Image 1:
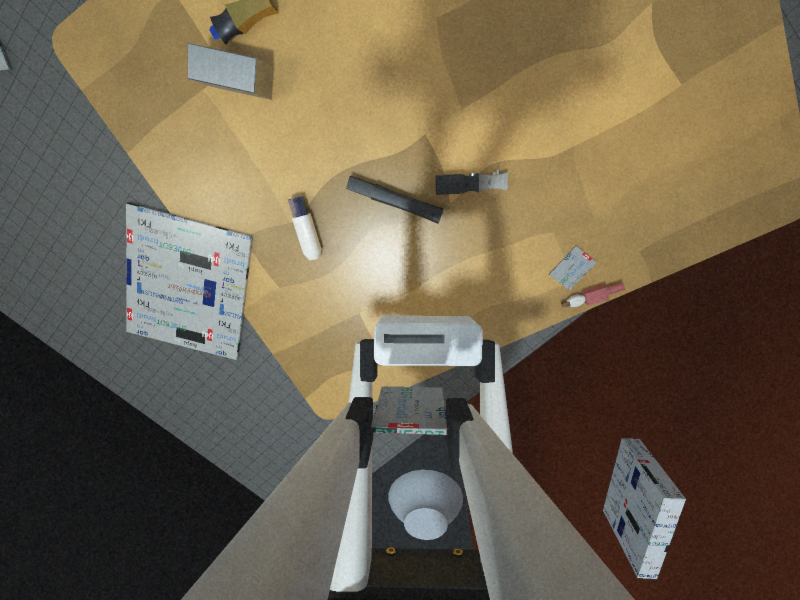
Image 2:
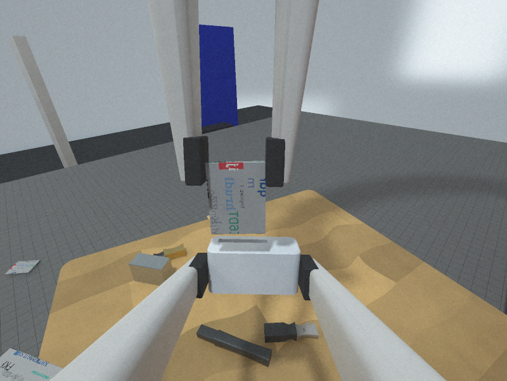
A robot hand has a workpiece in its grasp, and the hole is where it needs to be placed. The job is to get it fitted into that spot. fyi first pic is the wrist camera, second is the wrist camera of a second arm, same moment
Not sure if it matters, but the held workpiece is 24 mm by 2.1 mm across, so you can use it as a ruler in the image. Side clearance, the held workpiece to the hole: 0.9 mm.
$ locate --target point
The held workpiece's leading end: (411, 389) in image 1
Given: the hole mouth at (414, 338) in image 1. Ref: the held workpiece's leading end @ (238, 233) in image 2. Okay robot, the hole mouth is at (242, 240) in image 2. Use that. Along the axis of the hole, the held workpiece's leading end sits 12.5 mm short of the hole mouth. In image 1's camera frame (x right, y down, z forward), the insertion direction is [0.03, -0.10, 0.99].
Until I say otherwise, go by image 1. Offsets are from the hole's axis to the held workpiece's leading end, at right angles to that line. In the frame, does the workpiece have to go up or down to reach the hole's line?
It has to go up in the frame.
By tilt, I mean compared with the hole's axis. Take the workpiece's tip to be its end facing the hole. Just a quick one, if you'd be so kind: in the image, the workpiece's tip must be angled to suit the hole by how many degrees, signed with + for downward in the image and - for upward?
+5°
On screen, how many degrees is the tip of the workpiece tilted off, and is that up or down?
5°, up
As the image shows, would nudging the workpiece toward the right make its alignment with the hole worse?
No
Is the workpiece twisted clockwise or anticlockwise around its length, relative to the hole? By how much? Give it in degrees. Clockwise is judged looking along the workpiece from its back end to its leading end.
0 deg
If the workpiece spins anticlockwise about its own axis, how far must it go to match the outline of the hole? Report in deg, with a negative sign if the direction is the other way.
0
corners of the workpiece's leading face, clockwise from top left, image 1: (381, 386), (442, 387), (442, 392), (381, 391)
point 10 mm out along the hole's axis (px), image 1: (414, 343)
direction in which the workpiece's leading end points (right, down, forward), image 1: [0.06, -0.18, 0.98]
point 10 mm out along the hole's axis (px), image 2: (242, 223)
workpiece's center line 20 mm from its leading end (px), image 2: (236, 190)
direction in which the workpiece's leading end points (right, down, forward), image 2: [0.02, 0.95, 0.32]
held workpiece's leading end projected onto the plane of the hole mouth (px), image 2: (238, 258)
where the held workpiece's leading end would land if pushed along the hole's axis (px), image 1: (411, 379)
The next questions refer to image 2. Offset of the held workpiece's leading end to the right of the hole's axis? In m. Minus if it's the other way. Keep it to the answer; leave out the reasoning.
-0.0021
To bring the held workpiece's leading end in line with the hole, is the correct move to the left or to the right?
right
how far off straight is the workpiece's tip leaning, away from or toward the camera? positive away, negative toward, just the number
+4°
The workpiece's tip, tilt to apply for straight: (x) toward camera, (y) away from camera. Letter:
x
